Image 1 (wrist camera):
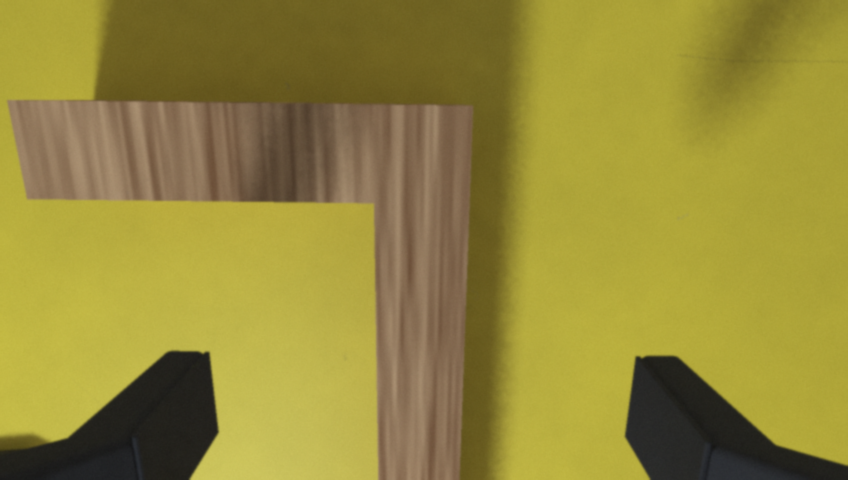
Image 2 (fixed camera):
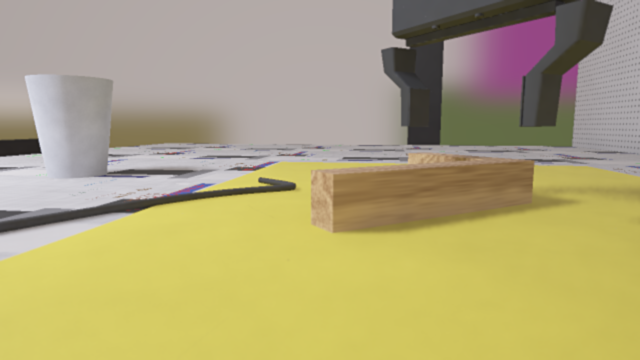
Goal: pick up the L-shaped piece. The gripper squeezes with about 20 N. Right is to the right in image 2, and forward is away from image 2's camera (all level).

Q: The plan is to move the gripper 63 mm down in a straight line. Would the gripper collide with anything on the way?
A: Yes.
